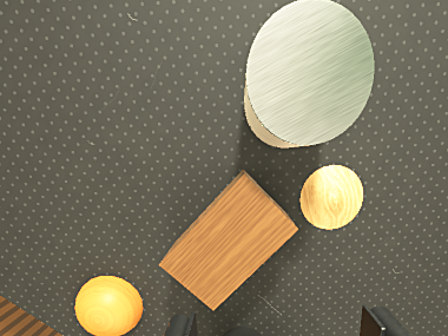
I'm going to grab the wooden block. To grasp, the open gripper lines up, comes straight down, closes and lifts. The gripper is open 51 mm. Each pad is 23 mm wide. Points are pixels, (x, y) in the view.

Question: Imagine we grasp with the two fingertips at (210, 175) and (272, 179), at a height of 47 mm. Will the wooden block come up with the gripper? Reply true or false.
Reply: false
